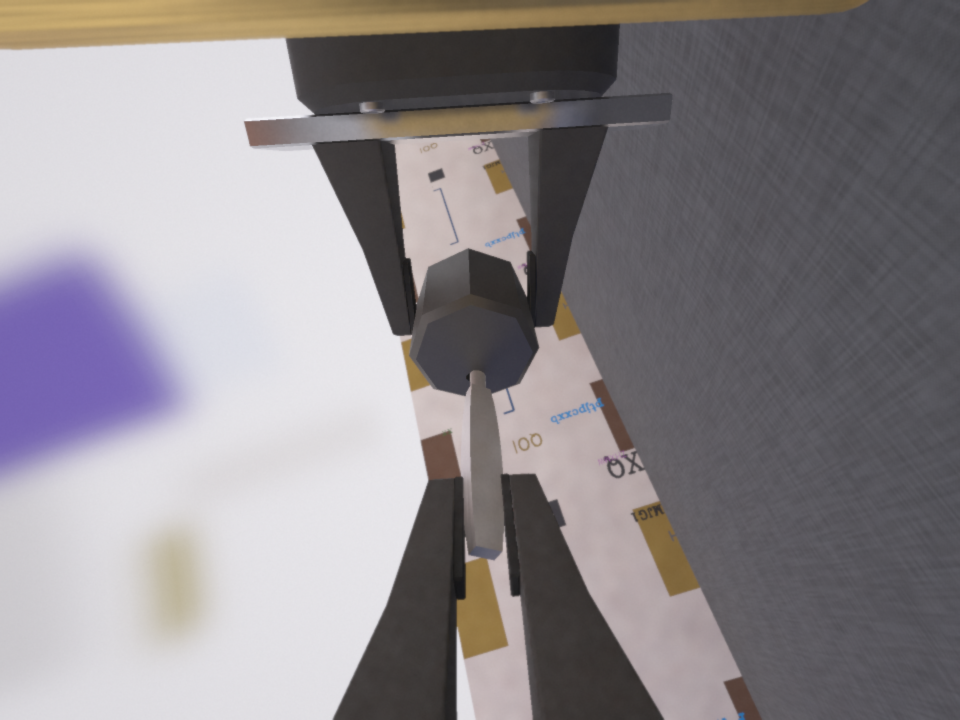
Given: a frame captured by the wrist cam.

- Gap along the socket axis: 0.6 mm

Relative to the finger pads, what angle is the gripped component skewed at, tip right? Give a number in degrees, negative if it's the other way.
0
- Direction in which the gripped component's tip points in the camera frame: [-0.03, -0.61, 0.79]
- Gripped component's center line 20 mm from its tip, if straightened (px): (480, 432)

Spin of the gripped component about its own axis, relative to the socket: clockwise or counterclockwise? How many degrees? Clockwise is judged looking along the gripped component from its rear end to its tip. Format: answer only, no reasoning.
Clockwise, 28 degrees
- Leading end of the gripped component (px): (477, 374)
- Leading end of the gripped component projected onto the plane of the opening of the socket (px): (477, 373)

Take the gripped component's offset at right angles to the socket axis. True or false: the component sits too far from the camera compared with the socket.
False

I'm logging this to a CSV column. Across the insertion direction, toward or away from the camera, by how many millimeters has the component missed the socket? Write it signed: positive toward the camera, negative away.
1.3

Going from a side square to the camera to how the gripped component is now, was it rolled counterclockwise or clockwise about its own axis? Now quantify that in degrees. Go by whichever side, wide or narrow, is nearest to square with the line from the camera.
Clockwise, 26 degrees

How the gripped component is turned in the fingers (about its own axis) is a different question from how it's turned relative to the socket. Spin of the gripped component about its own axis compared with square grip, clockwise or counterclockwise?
Clockwise
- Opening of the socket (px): (474, 377)
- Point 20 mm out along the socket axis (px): (477, 434)
